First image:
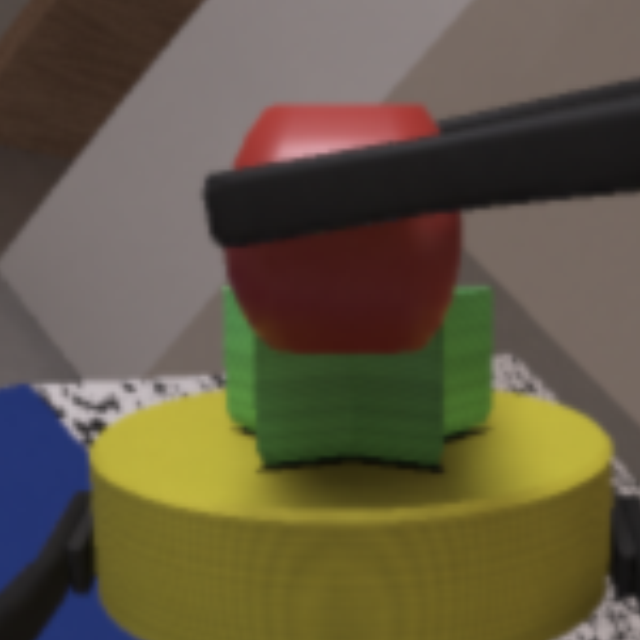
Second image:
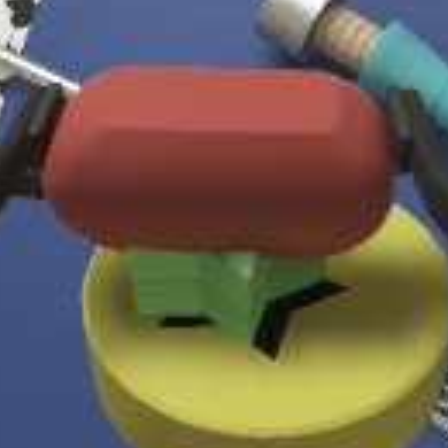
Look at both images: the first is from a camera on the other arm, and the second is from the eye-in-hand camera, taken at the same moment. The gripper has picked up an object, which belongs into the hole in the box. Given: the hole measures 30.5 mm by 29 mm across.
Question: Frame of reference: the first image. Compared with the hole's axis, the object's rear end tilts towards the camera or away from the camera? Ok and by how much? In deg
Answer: 0°

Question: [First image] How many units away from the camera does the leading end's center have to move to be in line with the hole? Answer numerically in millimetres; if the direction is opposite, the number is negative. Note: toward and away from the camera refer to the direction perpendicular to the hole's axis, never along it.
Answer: 3.3

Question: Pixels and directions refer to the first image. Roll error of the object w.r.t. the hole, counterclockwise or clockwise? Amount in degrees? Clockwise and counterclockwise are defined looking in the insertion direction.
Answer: 0°

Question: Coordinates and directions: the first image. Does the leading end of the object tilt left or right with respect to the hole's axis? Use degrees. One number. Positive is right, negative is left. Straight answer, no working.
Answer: 0
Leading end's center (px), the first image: (356, 433)
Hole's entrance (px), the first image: (357, 440)
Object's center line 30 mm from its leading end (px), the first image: (353, 150)
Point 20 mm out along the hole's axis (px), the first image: (355, 259)
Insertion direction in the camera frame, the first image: [0.00, 0.99, 0.11]
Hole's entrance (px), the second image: (246, 286)
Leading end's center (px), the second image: (224, 279)
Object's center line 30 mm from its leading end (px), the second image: (218, 126)
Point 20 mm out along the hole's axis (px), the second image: (244, 191)
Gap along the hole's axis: 1.7 mm
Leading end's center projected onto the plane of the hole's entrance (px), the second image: (225, 286)
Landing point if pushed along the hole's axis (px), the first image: (356, 448)
